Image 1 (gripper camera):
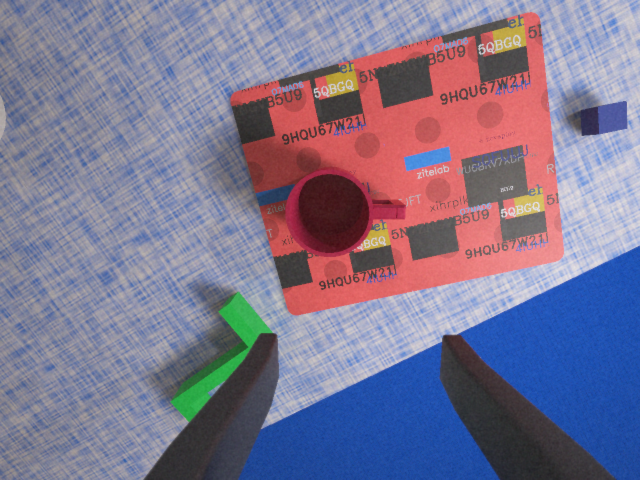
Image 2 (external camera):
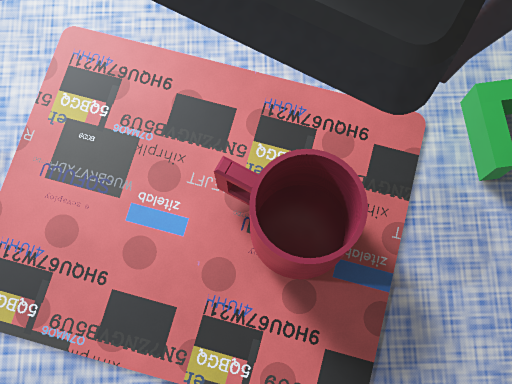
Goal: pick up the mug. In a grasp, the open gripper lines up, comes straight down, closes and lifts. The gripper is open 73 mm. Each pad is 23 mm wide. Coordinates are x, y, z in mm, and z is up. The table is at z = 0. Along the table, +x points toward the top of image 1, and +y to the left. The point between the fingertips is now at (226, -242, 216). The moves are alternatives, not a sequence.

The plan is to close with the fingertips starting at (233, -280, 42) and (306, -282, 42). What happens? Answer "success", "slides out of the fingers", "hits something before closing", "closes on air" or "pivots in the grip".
success

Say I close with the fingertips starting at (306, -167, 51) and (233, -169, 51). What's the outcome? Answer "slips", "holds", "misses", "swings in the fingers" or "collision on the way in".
misses

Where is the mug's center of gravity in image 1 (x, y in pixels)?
(336, 207)

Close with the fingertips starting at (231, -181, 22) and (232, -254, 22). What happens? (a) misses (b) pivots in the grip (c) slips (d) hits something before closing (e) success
c

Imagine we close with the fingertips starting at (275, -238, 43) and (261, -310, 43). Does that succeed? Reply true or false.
true

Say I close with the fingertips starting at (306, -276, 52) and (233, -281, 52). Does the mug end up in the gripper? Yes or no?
Yes
